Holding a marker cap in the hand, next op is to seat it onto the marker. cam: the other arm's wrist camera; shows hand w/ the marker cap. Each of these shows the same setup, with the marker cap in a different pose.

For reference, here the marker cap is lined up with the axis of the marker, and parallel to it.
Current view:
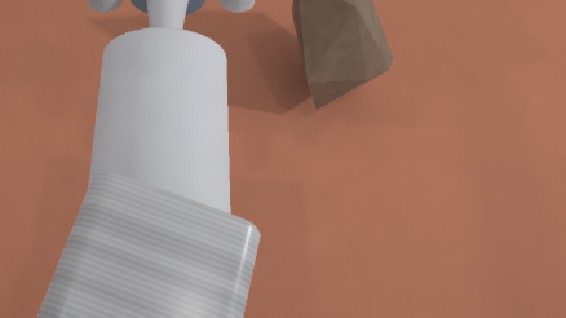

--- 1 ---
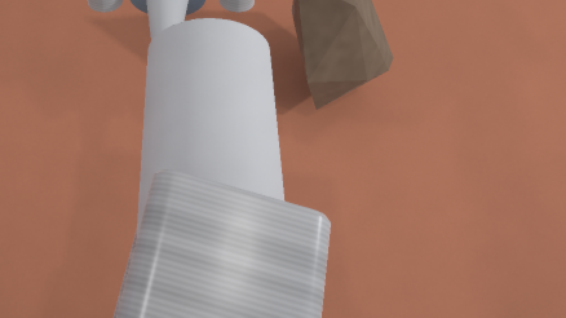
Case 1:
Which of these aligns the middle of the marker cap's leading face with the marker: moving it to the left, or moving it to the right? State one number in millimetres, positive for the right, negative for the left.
-7
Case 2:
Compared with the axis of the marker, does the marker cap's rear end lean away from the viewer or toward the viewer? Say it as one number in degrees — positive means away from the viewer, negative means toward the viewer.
-4.4
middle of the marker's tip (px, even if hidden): [165, 44]
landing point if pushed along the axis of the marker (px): [208, 48]

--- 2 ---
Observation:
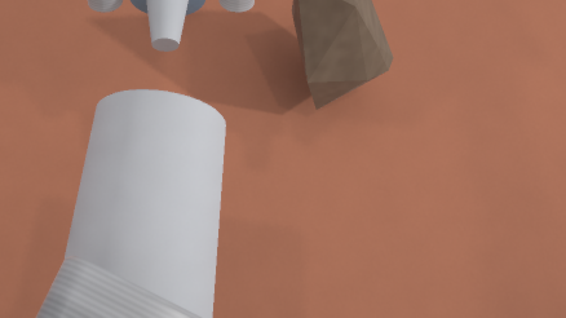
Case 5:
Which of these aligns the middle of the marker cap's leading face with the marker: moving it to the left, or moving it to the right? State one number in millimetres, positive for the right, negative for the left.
0
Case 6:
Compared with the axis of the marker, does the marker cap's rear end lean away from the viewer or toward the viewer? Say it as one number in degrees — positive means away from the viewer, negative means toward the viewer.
-0.4
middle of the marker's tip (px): [165, 44]
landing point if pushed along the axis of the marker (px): [163, 46]

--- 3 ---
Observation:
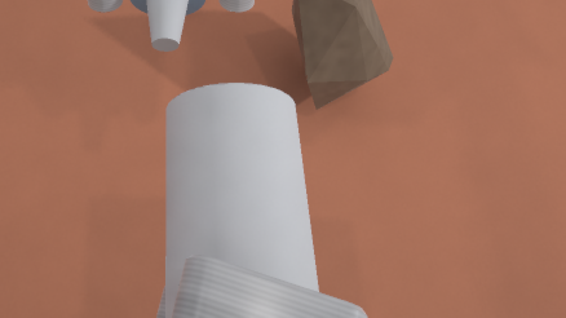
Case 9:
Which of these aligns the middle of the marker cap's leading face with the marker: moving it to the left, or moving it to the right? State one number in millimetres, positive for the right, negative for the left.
-11
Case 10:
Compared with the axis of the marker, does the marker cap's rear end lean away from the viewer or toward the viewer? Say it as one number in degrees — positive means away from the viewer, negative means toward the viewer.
1.4
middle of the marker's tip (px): [165, 44]
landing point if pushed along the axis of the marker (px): [228, 50]

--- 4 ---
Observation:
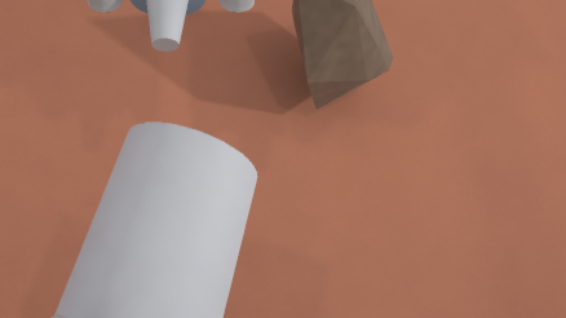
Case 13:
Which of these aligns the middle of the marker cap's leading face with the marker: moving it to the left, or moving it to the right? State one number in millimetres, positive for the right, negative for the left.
-5
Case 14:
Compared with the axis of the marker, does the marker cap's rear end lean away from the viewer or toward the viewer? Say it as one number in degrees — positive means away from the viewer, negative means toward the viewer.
-2.0
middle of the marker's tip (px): [165, 44]
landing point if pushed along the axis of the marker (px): [192, 47]

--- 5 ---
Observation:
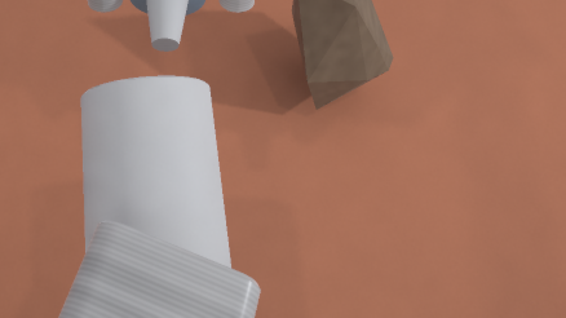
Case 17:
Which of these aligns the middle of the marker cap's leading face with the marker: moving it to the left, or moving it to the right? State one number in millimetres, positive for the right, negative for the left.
3
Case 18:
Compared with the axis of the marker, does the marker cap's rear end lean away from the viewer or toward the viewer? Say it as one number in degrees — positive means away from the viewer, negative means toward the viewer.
11.3
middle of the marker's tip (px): [165, 44]
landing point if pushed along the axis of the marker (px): [148, 42]

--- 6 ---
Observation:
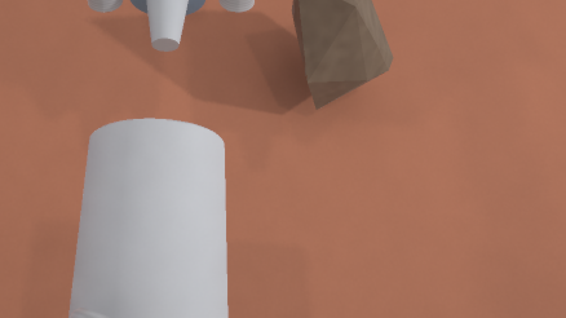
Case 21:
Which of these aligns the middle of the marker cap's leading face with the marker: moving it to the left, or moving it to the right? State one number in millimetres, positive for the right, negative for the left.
1
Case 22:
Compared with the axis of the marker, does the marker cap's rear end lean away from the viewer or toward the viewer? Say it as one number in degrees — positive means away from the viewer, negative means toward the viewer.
0.4
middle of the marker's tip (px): [165, 44]
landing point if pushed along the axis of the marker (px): [161, 45]

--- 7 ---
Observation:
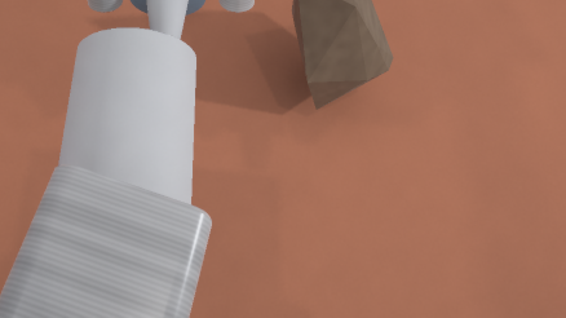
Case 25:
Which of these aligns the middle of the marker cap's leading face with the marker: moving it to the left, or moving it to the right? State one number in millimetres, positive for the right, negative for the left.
5
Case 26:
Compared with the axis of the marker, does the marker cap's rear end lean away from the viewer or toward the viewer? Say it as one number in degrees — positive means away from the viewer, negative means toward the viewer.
1.9
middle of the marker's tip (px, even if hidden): [165, 44]
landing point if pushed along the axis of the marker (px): [137, 50]
